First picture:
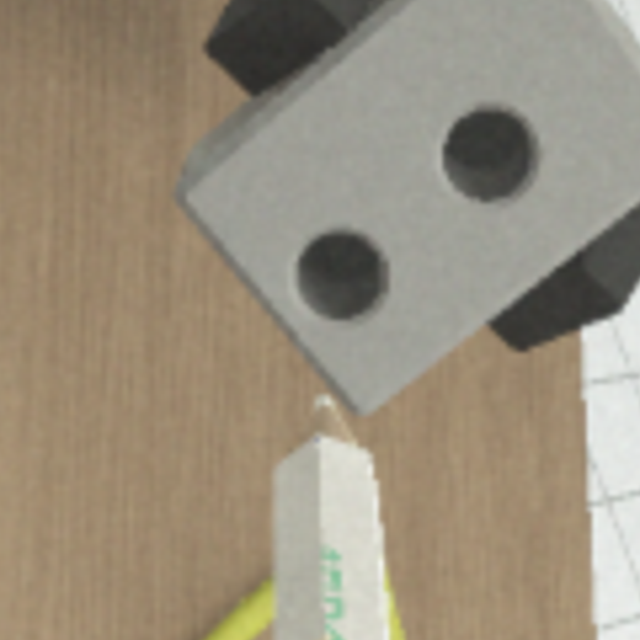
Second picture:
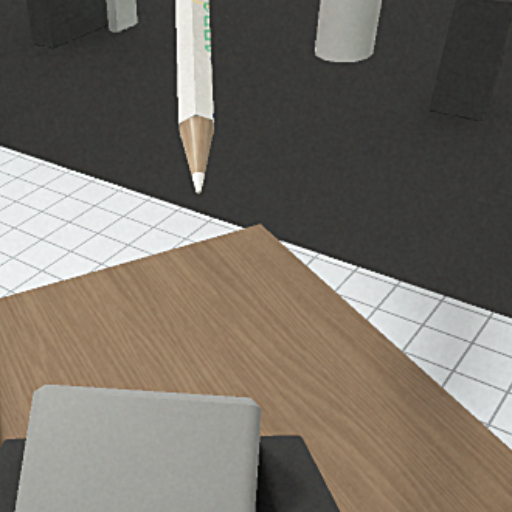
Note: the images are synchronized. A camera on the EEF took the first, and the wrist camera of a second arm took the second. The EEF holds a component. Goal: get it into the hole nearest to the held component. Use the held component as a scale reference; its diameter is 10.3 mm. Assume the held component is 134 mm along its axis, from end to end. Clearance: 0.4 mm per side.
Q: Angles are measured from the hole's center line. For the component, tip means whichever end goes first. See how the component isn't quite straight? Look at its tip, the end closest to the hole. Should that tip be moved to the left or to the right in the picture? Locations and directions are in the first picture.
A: Right
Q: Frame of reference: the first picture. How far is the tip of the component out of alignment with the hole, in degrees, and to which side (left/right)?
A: 2 degrees, left
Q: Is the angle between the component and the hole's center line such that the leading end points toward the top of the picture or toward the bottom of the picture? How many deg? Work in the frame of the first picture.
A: Up, 7 deg
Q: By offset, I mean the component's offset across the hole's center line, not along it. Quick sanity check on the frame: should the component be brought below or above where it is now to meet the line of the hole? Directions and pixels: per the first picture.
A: Below
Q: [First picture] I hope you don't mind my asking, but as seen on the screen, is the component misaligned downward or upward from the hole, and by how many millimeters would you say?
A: Upward, 4 mm
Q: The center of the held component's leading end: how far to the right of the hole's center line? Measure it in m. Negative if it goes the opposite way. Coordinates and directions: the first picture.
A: 0.000
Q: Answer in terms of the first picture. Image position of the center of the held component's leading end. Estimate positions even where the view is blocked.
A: (323, 399)
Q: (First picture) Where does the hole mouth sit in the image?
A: (338, 278)
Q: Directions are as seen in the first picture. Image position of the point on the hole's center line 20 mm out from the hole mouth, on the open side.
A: (335, 321)
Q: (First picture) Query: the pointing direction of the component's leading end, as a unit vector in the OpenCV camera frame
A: [-0.03, -0.59, 0.80]
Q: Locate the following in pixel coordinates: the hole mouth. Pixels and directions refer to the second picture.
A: (159, 447)
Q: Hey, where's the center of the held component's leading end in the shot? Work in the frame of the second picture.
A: (198, 192)
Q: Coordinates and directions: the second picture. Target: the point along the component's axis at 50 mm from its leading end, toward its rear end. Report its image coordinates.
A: (193, 36)
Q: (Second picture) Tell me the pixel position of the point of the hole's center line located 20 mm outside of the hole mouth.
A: (168, 364)
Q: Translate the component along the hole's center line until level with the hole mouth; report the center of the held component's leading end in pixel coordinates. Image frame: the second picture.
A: (173, 445)
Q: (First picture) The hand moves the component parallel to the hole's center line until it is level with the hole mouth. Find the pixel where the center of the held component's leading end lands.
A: (336, 244)
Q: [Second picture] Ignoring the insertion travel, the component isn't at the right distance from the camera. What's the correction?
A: Move it farther from the camera.
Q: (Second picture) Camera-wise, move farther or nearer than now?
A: Farther
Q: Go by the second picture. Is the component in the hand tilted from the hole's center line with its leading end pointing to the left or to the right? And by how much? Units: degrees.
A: Right, 6 deg
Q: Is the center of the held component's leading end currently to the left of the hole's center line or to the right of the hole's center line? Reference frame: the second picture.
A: Right
